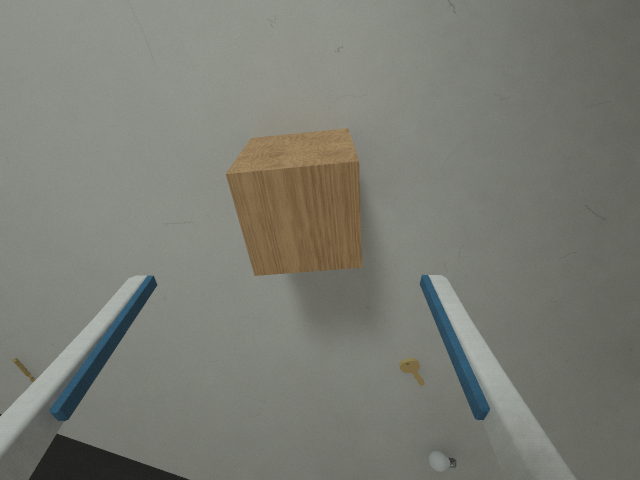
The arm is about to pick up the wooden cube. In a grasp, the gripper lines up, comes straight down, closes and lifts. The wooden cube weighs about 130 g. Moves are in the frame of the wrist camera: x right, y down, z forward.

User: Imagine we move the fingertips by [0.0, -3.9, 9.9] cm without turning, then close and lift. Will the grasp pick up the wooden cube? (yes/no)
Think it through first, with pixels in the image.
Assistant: Open fingertips: [240, 198] and [369, 197]
Their height above the table: 1.4 cm
Way in: clear.
The fingers overlap it by 4.6 cm from their tips.
Width at the pads: 6.0 cm
Once gripped, the pads press on it about 5° from head-on.
Weight: about 130 g
Center of mass: [303, 199], 0.7 cm horizontally from the middle of where it's gripped
The pads can hold that.
Answer: yes
